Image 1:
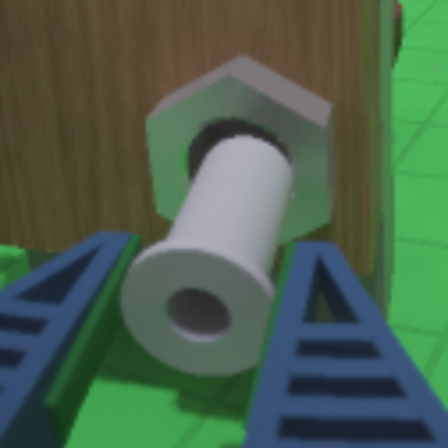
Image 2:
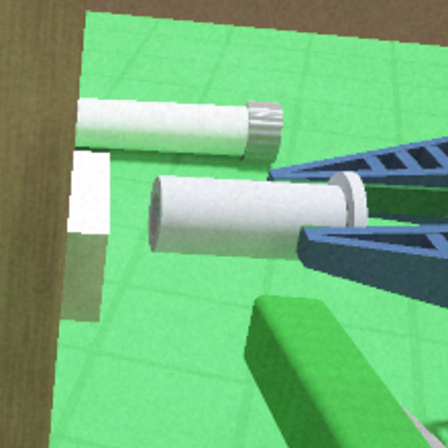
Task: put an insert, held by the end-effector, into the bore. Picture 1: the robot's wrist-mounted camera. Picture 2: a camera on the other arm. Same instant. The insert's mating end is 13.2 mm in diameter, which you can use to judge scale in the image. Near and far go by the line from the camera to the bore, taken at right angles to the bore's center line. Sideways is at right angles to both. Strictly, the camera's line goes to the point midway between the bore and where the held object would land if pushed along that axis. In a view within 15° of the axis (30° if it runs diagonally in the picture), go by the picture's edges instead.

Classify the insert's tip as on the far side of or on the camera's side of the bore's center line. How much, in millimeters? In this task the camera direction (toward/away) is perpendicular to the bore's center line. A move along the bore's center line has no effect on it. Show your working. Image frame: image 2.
Image 2: tip at [154, 214], bore at [100, 240]
Image 1: tip at [247, 178], bore at [237, 172]
Let g be the gap along the axis, d the offset away from image 2's camera, and s the offset downward in image 2
s ≈ -5.1 mm
In image 2 it looks 8.9 mm out along the axis: 1.0 g - 0.08 d = 8.9
In image 1 it looks 1.7 mm across the axis (right is positive): 1.0 d + 0.04 s = 1.7
Solving: g = 9.1 mm, d = 1.9 mm
Final answer: 1.9 mm to the far side
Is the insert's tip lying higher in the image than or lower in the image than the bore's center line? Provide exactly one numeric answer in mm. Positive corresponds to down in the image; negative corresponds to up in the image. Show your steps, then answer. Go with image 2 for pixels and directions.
Tip at [154, 214], bore at [100, 240]
Gap along the axis ≈ 9.1 mm
Pushed straight in, it lands at [100, 211]
Its miss has a component of 29.7 px up in the image
Scale that way ≈ 5.84 px/mm
Offset = 29.7 / 5.84 = 5.1 mm
Final answer: -5.1
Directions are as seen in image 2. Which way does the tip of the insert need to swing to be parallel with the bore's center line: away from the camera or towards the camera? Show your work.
Tip at [154, 214]
30 mm back along its center line: [334, 224]
If it were straight, that would be at [336, 224]
The difference has a component of 2.2 px away from the camera
At about 1.79 px/mm, that's 2.2 / 1.79 = 1.2 mm
Its rear end leans asin(1.2 / 30) = 2° that way, so its tip points towards the camera
Final answer: away
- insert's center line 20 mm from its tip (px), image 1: [219, 256]
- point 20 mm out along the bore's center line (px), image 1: [203, 239]
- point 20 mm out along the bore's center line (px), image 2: [220, 247]
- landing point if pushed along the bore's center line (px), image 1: [260, 151]
